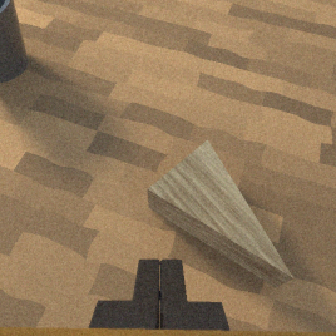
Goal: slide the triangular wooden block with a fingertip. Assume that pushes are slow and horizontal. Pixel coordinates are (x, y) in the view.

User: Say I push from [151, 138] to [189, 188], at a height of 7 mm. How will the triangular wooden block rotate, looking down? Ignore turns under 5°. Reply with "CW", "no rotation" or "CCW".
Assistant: no rotation
